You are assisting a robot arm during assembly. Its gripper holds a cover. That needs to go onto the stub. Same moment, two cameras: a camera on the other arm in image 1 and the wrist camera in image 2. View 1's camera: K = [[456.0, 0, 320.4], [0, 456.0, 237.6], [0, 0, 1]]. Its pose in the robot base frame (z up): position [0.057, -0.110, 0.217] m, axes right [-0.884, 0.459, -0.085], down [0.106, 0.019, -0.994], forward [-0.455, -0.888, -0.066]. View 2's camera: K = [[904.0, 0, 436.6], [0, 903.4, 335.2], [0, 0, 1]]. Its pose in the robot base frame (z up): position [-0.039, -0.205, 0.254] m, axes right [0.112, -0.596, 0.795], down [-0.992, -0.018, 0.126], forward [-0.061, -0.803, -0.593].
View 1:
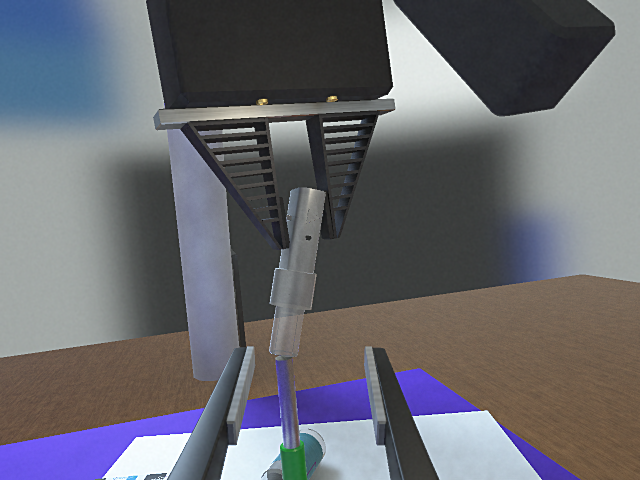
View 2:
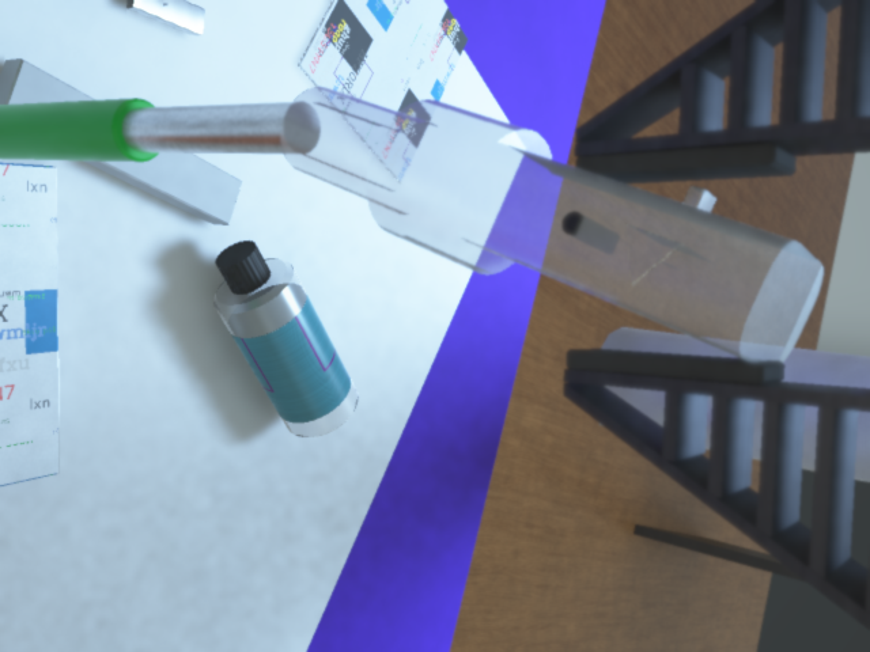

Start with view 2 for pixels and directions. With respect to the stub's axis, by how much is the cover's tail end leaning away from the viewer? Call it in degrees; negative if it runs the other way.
-3
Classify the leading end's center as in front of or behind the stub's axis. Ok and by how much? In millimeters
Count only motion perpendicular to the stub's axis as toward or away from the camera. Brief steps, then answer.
View 2: leading end at x=313, y=129, stub at x=302, y=127
View 1: leading end at x=283, y=353, stub at x=283, y=357
Let g be the gap along the axis, d the offset away from view 2's camera, and s the offset downward in view 2
s ≈ 0.3 mm
In view 2 it looks 1.7 mm out along the axis: 0.7 g + 0.71 d = 1.7
In view 1 it looks 1.9 mm out along the axis: 0.95 g + 0.26 d + 0.17 s = 1.9
Solving: g = 1.8 mm, d = 0.7 mm
Answer: behind, 0.7 mm
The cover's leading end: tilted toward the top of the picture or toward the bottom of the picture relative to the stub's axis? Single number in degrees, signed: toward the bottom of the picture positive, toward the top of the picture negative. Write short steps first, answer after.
Leading end at x=313, y=129
50 mm back along its center line: x=579, y=231
If it were straight, that would be at x=605, y=126
The difference has a component of 104.4 px toward the bottom of the picture
At about 8.21 px/mm, that's 104.4 / 8.21 = 12.7 mm
Its tail end leans asin(12.7 / 50) = 15° that way, so its leading end points toward the top of the picture
Answer: -15
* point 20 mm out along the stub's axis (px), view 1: x=279, y=315
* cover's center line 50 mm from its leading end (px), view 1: x=299, y=247
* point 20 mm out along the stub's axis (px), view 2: x=401, y=126
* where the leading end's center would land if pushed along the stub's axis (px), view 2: x=305, y=129
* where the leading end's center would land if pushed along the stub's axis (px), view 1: x=283, y=357
